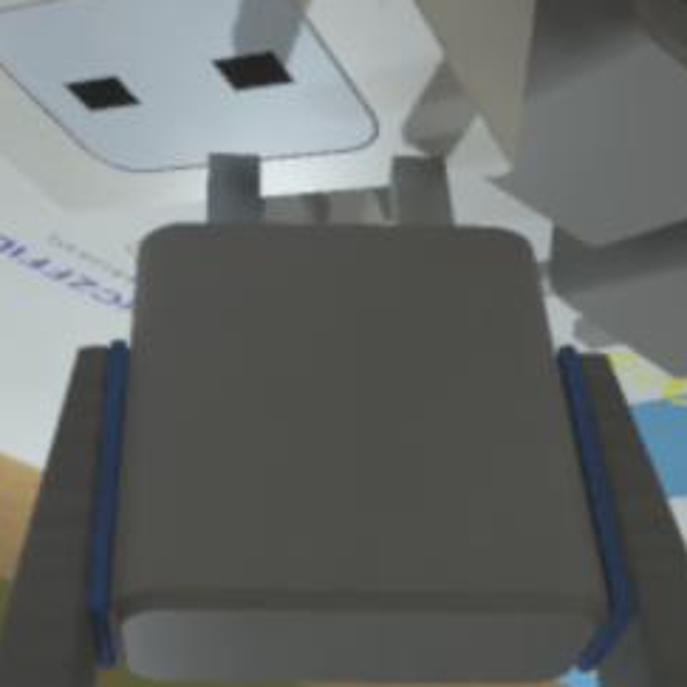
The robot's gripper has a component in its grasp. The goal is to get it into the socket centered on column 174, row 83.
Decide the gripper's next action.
Swing the component's tail end 11 deg left and 13 deg away from the camera, pivoting on its tip. Turn it 29 deg counterclockwise, as seen from its tail end. Shift the component 20.0 mm left and 3.0 mm towards the camera. Then push it straight in.
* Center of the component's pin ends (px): [325, 163]
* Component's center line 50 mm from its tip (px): [349, 562]
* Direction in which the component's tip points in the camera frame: [0.00, -0.74, 0.67]
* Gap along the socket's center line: 3.4 mm
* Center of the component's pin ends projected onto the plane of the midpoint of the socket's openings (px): [330, 139]
